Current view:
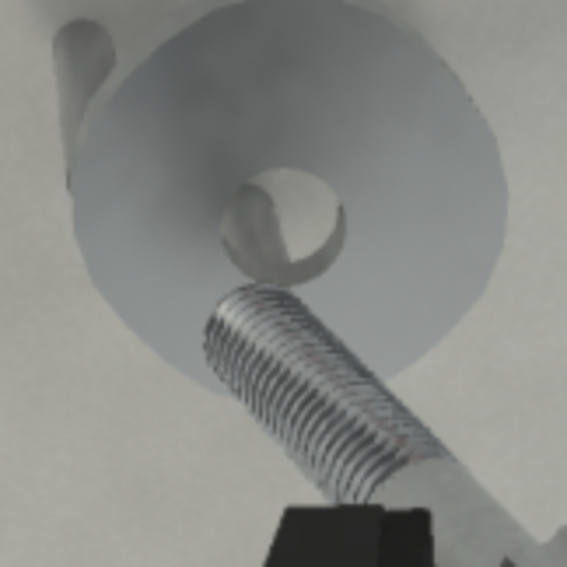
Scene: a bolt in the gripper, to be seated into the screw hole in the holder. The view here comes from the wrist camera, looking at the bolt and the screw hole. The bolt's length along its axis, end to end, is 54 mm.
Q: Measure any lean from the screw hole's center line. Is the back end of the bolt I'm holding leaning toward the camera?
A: No.
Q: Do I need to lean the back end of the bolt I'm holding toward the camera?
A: Yes.
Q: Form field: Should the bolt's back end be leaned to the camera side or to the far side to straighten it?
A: The back end should be leaned 3° to the camera side.
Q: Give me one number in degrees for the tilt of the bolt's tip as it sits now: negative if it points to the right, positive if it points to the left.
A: +15°
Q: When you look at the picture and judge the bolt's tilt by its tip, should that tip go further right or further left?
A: The tip should go further right.
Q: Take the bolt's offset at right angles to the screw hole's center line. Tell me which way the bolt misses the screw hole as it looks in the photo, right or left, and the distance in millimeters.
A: Left, 4.0 millimeters
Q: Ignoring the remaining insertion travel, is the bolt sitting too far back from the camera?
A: Yes.
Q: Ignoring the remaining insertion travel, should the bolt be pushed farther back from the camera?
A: No.
